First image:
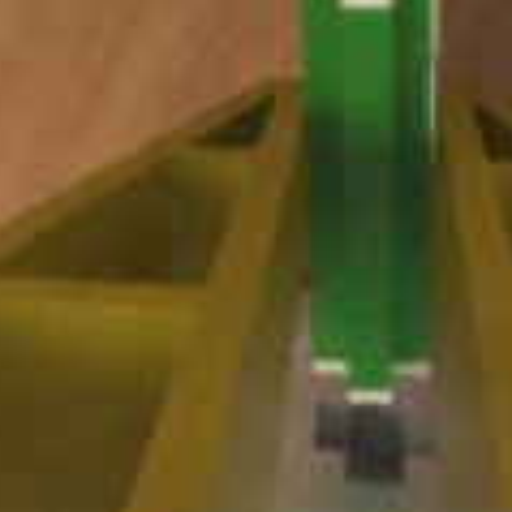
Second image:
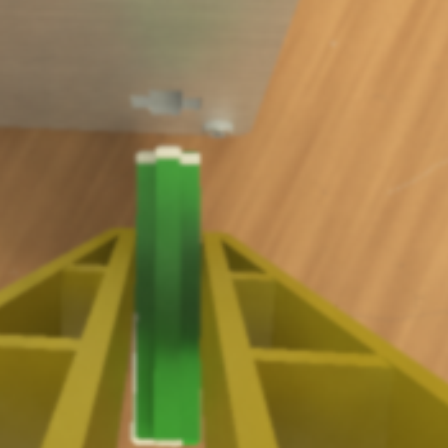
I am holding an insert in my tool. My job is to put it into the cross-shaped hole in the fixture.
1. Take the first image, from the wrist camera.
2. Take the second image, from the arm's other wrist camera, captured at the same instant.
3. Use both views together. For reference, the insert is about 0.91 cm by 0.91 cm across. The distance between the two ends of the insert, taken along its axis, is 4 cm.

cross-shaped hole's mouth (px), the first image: (377, 429)
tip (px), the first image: (371, 361)
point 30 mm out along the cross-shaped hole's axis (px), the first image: (390, 165)
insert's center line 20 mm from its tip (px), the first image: (370, 181)
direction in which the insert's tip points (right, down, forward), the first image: [0.03, 0.83, 0.56]
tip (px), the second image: (168, 153)
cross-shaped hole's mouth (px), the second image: (166, 102)
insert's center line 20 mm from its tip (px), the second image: (167, 290)
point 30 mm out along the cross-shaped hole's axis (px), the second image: (156, 306)
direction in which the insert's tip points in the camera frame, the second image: [0.02, -0.96, 0.29]
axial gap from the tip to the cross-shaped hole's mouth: 8 mm
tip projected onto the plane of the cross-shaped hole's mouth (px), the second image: (170, 104)
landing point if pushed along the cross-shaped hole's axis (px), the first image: (368, 422)

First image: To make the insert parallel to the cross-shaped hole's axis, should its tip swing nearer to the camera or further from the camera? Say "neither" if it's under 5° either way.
neither

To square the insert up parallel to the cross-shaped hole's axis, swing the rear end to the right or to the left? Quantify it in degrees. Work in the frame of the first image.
2° right

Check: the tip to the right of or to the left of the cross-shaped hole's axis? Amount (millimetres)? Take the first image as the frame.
1 mm left

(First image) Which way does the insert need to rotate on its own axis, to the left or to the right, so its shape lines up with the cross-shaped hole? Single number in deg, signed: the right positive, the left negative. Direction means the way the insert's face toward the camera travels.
-1

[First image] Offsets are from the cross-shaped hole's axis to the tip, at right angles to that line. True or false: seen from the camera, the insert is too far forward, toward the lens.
False

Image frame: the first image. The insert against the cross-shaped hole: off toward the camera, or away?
away
